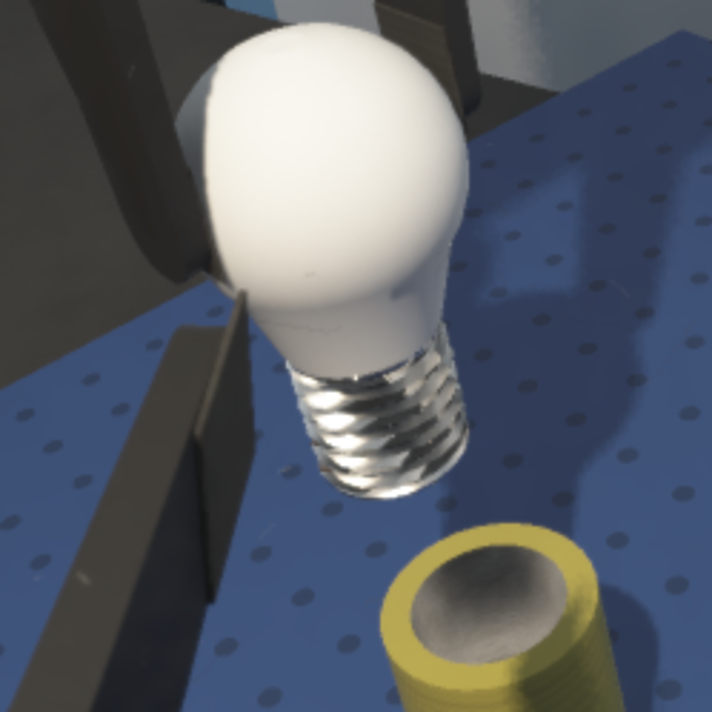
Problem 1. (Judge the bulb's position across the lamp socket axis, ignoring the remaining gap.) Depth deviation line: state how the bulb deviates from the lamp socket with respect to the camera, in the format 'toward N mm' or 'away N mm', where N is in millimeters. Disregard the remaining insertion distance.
away 13.0 mm
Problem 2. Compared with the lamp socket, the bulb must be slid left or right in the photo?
Right
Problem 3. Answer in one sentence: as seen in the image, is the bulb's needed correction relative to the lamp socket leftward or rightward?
Its needed correction is rightward.
